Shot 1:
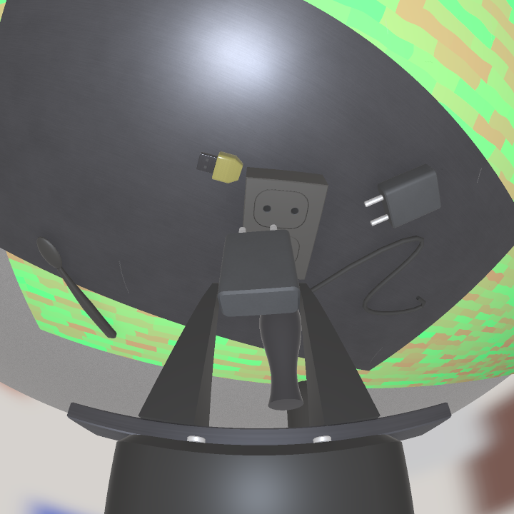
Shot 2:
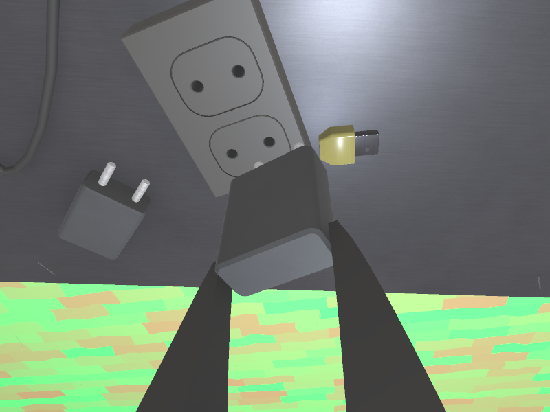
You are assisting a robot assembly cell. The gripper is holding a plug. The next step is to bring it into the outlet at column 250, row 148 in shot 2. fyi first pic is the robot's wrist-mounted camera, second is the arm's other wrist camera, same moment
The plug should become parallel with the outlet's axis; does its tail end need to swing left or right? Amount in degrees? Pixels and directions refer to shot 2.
0°
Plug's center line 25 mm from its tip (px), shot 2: (277, 192)
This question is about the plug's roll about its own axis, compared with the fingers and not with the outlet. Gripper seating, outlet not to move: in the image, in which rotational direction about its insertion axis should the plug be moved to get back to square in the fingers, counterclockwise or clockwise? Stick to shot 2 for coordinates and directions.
Clockwise
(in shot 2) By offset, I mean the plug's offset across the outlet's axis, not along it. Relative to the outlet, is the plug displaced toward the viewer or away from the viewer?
Toward the viewer
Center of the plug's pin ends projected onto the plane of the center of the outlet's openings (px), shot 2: (278, 132)
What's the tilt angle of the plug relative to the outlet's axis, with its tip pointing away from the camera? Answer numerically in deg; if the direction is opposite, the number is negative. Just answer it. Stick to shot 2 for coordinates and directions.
0
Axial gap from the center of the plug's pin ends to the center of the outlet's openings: 19.9 mm
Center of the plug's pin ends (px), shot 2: (278, 156)
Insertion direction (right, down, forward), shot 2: [0.01, -0.64, 0.77]
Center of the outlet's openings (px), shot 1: (281, 210)
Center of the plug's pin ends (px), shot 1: (257, 228)
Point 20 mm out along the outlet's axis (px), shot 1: (283, 225)
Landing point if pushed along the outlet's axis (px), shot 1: (257, 212)
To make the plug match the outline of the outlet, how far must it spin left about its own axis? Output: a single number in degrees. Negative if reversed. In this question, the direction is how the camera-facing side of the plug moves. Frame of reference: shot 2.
-10
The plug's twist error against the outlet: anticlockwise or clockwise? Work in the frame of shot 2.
The twist error is anticlockwise.
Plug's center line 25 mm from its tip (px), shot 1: (258, 253)
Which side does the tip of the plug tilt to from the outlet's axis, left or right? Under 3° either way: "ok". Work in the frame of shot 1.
ok
